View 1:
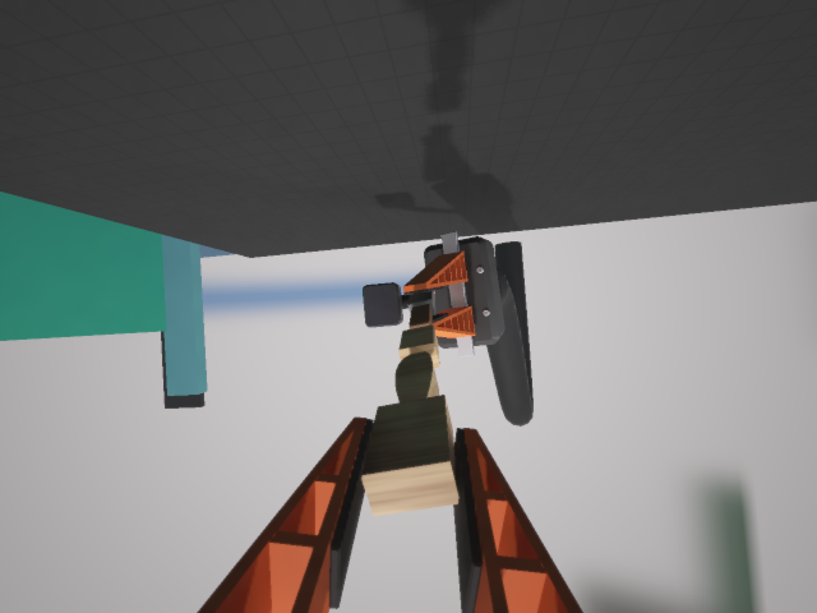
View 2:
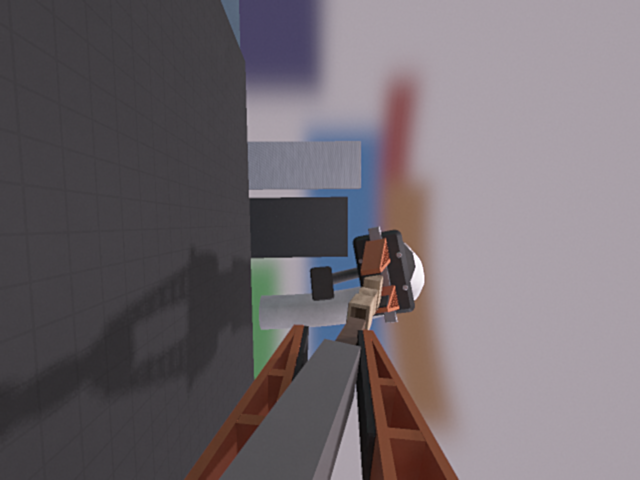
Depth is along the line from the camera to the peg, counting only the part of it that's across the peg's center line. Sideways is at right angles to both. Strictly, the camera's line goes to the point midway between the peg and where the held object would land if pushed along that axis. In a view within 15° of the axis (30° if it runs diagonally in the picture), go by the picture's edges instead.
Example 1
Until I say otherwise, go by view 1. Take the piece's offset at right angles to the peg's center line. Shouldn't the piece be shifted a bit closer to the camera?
No
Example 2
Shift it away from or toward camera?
Away
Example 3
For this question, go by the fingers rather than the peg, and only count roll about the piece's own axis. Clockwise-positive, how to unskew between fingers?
+18°
